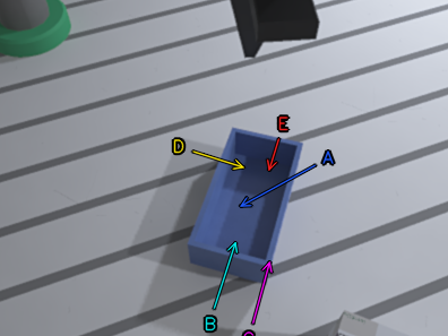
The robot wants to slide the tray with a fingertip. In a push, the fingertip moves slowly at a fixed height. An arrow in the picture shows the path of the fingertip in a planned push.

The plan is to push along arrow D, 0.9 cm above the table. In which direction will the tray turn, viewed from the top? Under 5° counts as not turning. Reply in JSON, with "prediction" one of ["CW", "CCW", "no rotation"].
{"prediction": "CW"}
